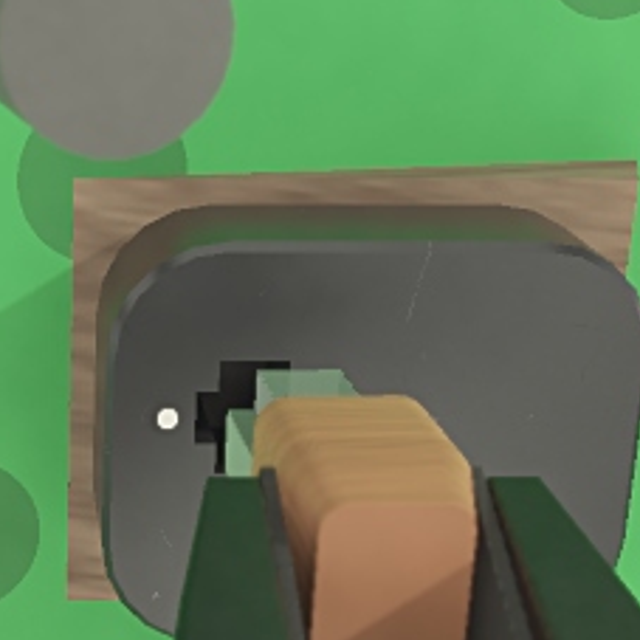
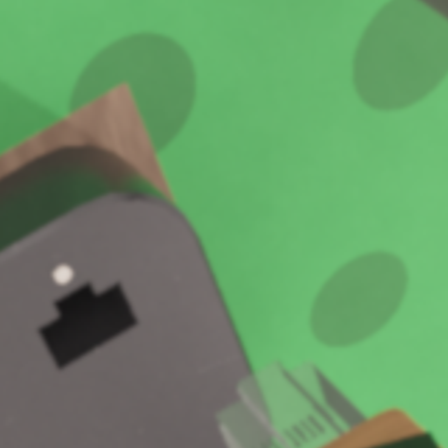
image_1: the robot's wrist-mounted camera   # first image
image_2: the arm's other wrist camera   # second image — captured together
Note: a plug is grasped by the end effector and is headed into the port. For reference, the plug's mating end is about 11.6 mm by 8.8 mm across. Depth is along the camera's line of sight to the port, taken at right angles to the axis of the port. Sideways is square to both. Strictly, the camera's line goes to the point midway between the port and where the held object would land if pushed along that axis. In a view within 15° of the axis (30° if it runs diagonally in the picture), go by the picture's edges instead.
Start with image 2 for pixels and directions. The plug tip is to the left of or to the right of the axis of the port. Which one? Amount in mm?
9.8 mm right
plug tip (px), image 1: [293, 438]
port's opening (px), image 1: [252, 418]
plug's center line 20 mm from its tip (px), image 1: [347, 530]
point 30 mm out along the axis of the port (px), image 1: [299, 528]
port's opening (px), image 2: [88, 326]
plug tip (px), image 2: [270, 408]
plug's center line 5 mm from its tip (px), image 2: [291, 432]
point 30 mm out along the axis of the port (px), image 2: [180, 444]
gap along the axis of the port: 34.6 mm
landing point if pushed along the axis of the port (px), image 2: [149, 276]
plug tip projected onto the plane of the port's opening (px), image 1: [239, 324]
